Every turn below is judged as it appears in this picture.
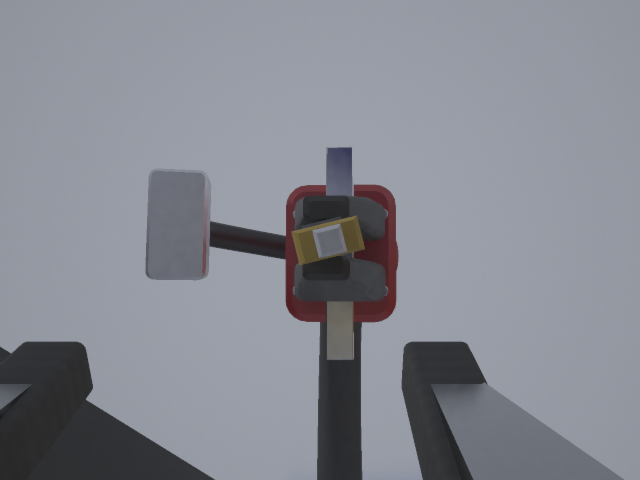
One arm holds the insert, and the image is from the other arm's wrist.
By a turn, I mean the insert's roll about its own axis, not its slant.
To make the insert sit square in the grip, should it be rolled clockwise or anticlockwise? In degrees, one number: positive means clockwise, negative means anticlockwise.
14
